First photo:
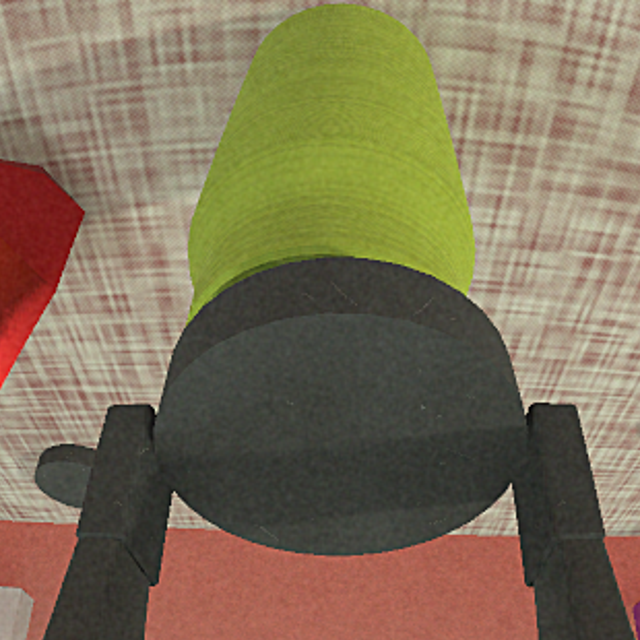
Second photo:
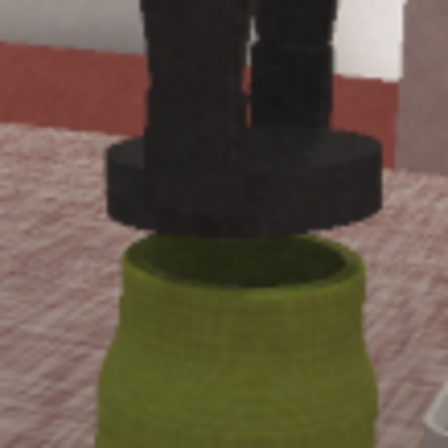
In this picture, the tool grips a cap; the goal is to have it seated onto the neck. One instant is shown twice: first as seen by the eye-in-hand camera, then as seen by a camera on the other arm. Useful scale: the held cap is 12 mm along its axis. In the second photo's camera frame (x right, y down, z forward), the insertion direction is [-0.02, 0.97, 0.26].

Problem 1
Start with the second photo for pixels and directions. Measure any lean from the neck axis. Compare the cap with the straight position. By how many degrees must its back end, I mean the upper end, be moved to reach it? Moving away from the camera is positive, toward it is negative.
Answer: -3°

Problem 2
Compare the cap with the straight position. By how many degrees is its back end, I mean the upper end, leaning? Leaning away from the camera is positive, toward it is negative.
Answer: +3°

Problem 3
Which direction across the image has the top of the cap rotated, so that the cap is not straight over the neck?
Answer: Left

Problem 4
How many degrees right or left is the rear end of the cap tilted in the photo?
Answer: 4° left.

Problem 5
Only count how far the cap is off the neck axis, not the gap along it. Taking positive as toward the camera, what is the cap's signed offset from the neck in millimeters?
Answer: -3 mm

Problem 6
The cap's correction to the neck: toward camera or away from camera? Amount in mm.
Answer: Toward camera, 3 mm.

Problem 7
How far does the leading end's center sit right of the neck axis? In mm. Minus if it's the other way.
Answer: 0

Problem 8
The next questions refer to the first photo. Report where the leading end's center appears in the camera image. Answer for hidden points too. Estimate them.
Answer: [340, 402]

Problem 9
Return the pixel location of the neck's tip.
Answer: [326, 364]

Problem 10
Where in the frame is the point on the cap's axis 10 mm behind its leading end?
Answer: [340, 451]

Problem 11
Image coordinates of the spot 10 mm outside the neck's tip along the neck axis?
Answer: [323, 411]

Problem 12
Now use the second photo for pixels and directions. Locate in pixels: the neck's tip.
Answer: [244, 256]

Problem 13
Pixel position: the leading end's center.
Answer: [244, 207]

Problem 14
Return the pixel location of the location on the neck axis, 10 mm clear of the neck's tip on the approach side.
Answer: [246, 206]

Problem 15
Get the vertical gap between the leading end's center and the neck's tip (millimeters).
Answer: 9 mm

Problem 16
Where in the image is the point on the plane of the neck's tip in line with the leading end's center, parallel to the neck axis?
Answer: [242, 252]

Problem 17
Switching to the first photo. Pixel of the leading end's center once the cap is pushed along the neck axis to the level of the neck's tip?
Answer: [341, 359]

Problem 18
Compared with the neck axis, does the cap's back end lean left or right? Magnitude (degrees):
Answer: right, 1°
